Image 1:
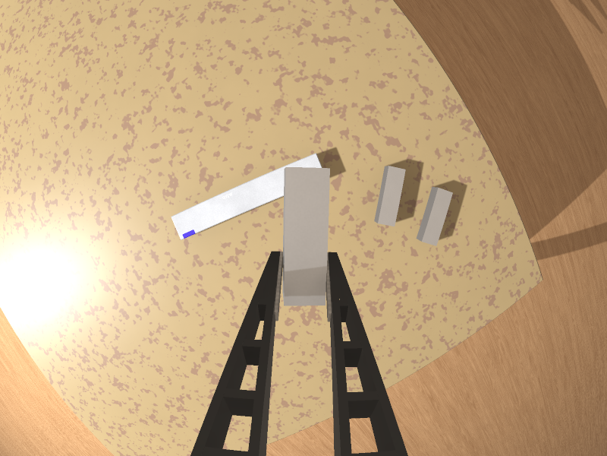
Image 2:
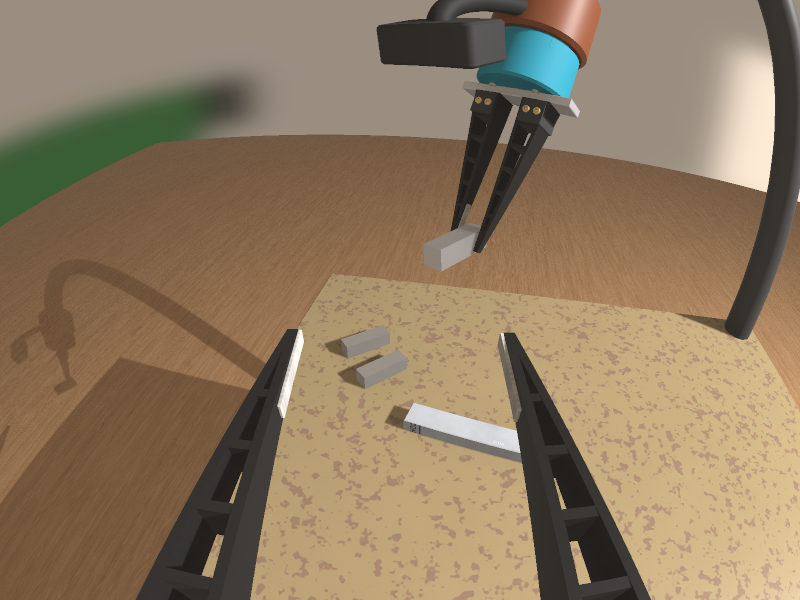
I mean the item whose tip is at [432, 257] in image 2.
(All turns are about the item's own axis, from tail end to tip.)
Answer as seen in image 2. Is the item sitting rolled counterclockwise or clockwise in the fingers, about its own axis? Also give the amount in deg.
5.8° counterclockwise
